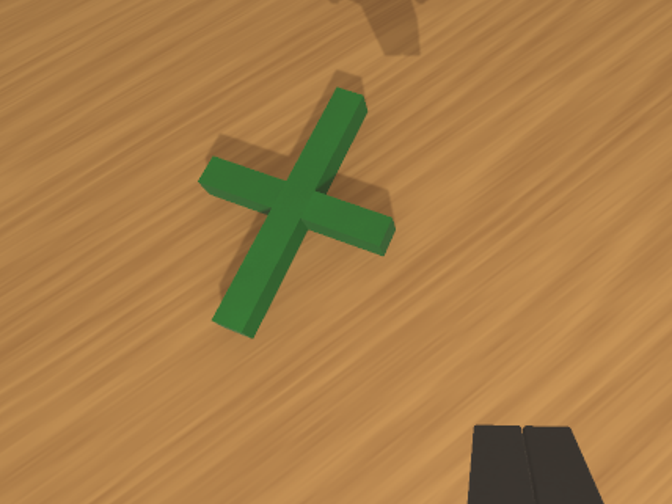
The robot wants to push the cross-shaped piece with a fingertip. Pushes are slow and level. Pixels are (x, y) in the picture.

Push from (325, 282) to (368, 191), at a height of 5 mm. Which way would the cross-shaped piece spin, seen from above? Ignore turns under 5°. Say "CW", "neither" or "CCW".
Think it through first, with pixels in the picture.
In the picture, it goes mostly up.
The center of mass is at (297, 205).
The push's line passes right of the center of mass.
Pushing up, right of the center of mass, turns it counterclockwise.
Answer: CCW
